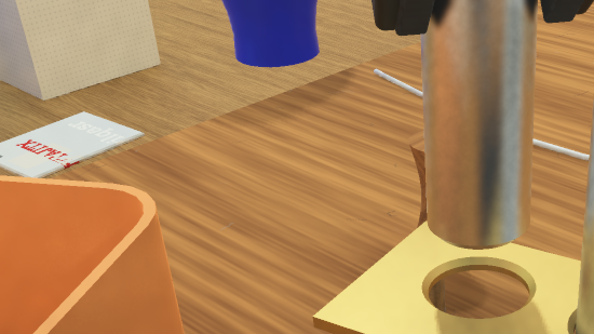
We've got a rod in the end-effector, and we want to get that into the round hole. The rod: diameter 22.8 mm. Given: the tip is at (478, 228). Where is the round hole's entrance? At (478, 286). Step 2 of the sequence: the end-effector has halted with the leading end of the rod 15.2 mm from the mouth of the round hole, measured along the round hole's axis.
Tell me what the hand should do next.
It's lined up and straight, so push it straight in.

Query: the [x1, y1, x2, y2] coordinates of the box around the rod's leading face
[436, 209, 520, 249]

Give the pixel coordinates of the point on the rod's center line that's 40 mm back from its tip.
(478, 50)

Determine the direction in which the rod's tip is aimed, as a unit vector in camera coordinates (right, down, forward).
[0.02, 0.83, 0.55]

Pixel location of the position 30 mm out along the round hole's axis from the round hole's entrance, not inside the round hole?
(479, 167)

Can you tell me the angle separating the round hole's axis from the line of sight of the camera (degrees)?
57.1 degrees

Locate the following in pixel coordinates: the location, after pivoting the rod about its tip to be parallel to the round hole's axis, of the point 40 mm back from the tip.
(479, 50)

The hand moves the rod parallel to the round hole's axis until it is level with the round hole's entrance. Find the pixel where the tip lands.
(478, 286)
